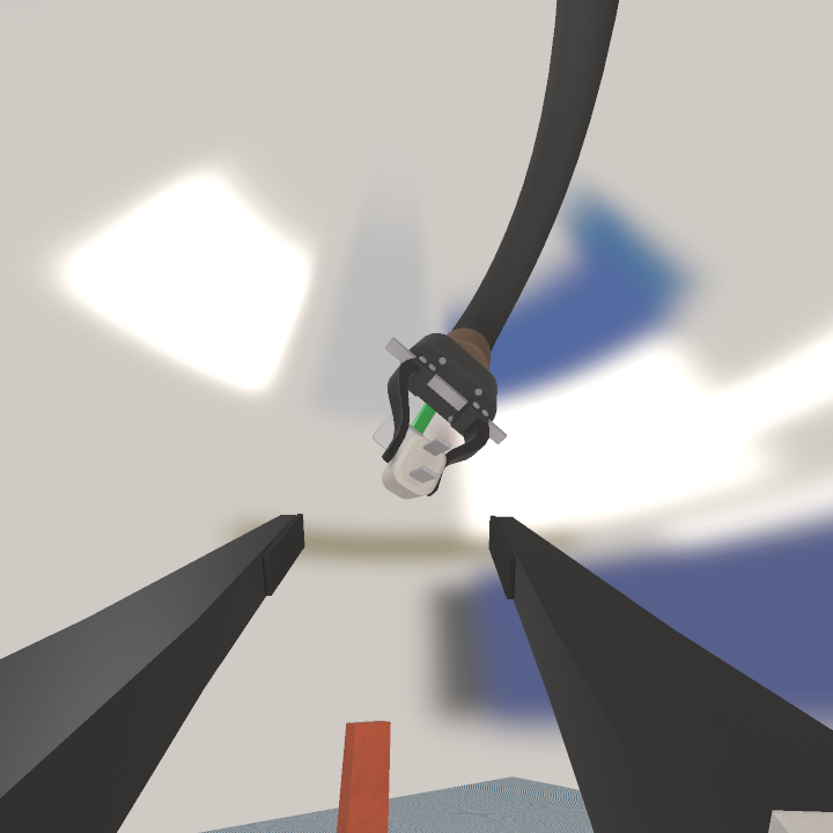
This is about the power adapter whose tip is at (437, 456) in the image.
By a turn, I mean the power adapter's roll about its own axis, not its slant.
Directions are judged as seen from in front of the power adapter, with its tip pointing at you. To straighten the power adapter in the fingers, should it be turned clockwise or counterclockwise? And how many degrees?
clockwise, 8 deg

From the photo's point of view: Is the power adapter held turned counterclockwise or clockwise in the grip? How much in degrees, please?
counterclockwise, 8 deg
